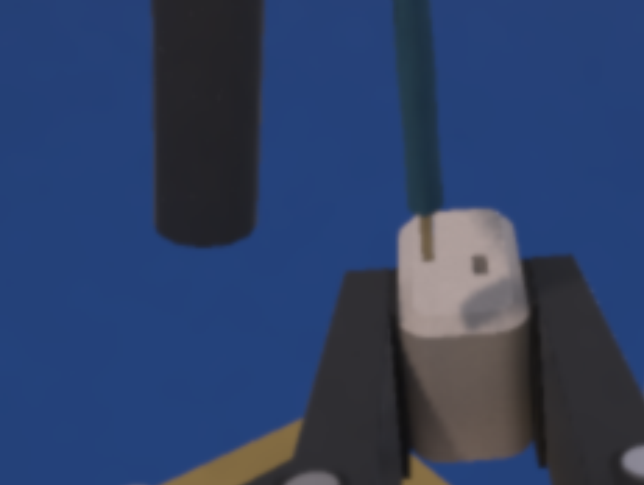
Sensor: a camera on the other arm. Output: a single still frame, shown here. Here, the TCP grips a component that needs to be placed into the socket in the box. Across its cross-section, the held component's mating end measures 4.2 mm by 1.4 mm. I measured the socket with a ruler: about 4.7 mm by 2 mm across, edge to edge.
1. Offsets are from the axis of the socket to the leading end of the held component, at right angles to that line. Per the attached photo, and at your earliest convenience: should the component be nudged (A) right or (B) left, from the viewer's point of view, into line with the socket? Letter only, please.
A
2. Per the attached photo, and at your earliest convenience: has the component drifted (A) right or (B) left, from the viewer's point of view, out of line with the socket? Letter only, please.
B
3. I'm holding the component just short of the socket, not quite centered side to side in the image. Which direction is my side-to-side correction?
Rightward.
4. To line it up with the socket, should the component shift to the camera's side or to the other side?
the other side
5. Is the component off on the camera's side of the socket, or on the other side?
the camera's side
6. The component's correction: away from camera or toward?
Away from the camera.
